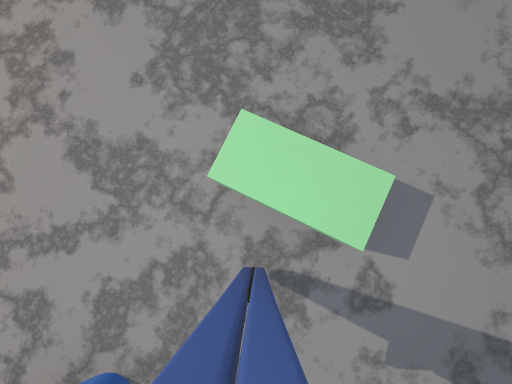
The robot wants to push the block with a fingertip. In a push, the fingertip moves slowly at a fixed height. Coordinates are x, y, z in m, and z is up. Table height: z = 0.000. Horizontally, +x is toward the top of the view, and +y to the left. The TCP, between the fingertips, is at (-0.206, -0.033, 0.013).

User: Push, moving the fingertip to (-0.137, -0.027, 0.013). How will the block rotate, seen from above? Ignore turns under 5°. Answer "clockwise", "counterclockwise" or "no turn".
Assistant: clockwise

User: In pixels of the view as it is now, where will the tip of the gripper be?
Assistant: (246, 173)

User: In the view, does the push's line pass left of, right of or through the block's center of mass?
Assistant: Left of it
